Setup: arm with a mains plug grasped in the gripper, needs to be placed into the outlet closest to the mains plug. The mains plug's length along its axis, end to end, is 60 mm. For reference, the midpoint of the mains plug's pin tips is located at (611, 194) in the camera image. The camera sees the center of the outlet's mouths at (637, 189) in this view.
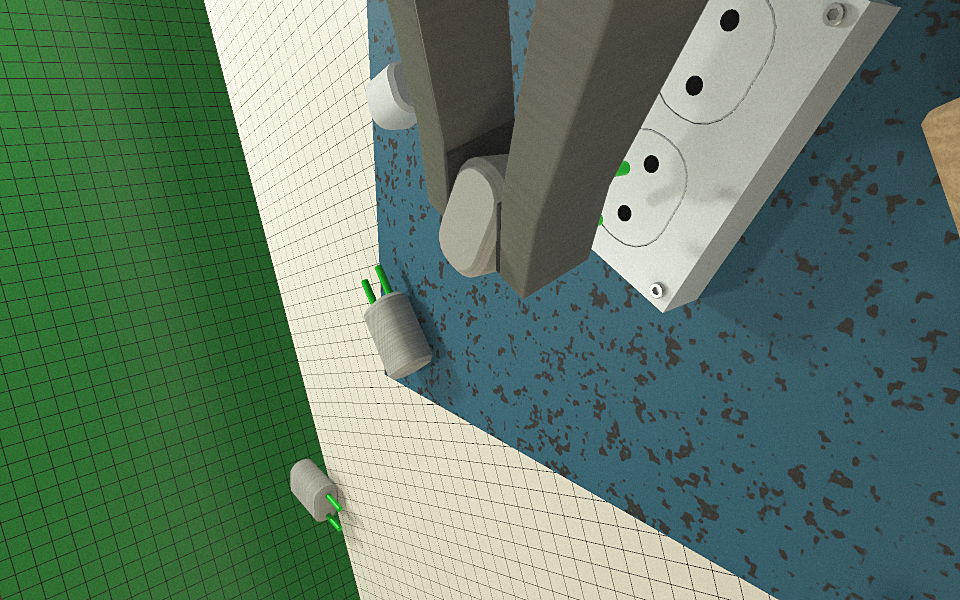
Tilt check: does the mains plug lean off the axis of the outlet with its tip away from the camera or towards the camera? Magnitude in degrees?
0°
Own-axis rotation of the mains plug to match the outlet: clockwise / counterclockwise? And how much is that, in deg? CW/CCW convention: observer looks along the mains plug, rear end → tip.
0°
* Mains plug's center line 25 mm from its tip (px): (557, 203)
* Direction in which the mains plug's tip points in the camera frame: [0.74, -0.22, 0.63]
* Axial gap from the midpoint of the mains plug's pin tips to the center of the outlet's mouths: 14 mm
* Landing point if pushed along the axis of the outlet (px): (638, 189)
